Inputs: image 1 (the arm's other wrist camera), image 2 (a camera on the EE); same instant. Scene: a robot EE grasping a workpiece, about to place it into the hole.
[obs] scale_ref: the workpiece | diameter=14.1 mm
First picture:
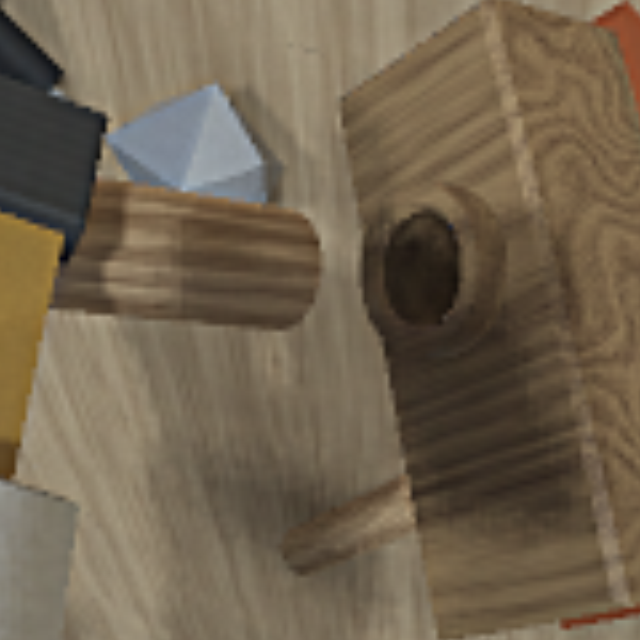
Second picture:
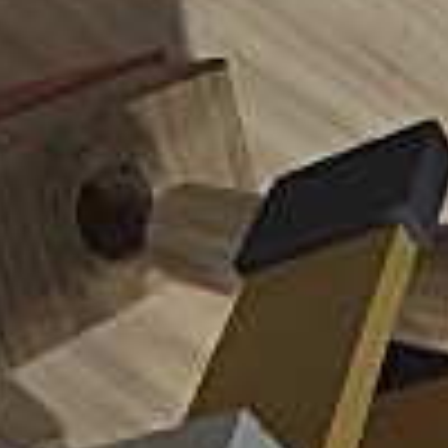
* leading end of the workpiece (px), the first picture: x=281, y=269
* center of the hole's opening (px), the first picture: x=415, y=268
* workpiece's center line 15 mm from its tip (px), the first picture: x=175, y=256
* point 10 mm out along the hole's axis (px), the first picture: x=355, y=264
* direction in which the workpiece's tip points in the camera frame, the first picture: [0.72, 0.15, 0.68]
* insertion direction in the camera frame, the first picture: [0.76, 0.11, 0.64]
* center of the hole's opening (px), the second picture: x=118, y=212
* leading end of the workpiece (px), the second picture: x=186, y=233
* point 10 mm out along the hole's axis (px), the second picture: x=149, y=215
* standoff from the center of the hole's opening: 22 mm
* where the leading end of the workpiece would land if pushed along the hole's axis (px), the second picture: x=112, y=223
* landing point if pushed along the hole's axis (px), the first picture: x=424, y=278

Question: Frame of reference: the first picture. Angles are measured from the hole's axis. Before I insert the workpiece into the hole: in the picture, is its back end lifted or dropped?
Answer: Lifted

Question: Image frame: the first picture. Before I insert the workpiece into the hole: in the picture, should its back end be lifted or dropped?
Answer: Dropped

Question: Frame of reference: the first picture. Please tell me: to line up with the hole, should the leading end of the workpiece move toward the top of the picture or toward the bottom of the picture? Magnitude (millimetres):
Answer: 1 mm up

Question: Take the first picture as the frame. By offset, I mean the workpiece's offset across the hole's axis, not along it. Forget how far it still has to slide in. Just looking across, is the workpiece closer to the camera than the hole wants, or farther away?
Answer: closer

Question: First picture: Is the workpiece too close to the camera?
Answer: Yes.

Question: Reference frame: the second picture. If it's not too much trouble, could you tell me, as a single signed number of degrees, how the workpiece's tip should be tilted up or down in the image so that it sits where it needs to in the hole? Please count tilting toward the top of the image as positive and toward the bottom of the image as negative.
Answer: -3°

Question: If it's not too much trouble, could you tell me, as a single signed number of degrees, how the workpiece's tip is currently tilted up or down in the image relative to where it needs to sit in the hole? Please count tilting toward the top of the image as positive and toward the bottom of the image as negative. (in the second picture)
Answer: +3°

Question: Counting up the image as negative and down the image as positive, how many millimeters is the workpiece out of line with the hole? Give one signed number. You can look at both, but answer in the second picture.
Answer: +2 mm

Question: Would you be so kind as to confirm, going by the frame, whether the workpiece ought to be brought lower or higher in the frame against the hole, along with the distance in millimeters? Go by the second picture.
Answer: Higher, 2 mm
